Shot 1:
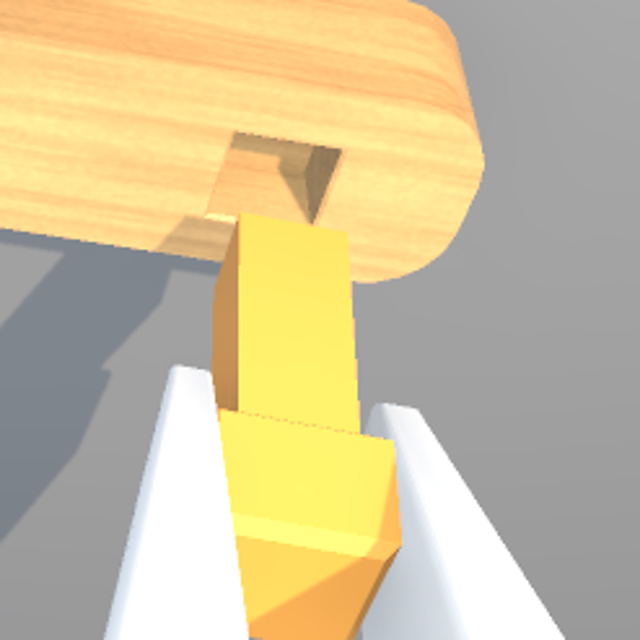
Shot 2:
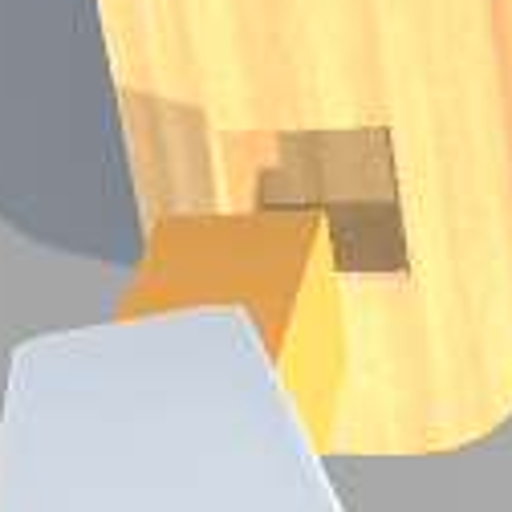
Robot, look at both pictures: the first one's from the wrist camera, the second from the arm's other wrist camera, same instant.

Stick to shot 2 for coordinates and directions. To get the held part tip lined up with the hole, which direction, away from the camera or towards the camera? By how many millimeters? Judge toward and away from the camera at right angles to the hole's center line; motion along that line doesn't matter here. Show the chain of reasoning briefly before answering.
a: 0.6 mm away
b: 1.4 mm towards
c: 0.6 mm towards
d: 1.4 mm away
Shot 2: leading end at [255, 281], hole at [310, 206]
Shot 1: leading end at [279, 256], hole at [274, 184]
Let g be the gap along the axis, d the offset away from shot 2's camera, and s the offset to the right in shot 2
s ≈ -1.8 mm
In shot 2 it looks 5.0 mm out along the axis: 0.56 g + 0.83 d + 0.01 s = 5.0
In shot 1 it looks -0.2 mm across the axis (right is positive): 0.74 d + 0.67 s = -0.2
Solving: g = 6.9 mm, d = 1.4 mm
=> b
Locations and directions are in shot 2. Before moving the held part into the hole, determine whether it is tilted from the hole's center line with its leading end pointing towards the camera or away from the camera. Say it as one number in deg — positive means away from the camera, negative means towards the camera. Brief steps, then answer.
Leading end at [255, 281]
10 mm back along its center line: [223, 374]
If it were straight, that would be at [222, 383]
The difference has a component of 8.8 px towards the camera
At about 14.56 px/mm, that's 8.8 / 14.56 = 0.6 mm
Its rear end leans asin(0.6 / 10) = 3° that way, so its leading end points away from the camera
=> 3
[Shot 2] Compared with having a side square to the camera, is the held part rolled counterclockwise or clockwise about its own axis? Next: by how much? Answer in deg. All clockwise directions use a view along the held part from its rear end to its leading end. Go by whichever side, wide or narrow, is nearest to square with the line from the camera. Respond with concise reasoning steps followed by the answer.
Across its leading end, its midline runs from [184, 283] to [327, 278]
Square to the camera, that would run from [185, 257] to [324, 305]
So it's rolled about 25° counterclockwise
=> counterclockwise, 25 deg
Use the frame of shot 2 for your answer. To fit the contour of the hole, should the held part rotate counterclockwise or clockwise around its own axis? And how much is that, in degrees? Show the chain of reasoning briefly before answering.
Across its leading end, its midline runs from [184, 283] to [327, 278]
Matched to the hole, that would run from [184, 283] to [327, 279]
So it's rolled about 1° counterclockwise
=> clockwise, 1 deg
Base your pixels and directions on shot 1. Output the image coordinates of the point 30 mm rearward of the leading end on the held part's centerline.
[284, 527]
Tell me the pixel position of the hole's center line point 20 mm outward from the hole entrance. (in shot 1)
[290, 347]
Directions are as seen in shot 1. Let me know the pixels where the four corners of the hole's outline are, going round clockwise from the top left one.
[235, 134], [342, 152], [311, 231], [208, 215]
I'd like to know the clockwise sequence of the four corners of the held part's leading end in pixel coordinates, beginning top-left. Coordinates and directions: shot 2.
[172, 220], [316, 214], [337, 341], [195, 345]
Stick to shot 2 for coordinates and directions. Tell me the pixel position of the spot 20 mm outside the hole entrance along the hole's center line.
[250, 407]
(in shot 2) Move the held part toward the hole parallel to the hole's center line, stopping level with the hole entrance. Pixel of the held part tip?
[275, 215]
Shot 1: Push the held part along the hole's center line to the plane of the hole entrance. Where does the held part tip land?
[273, 202]
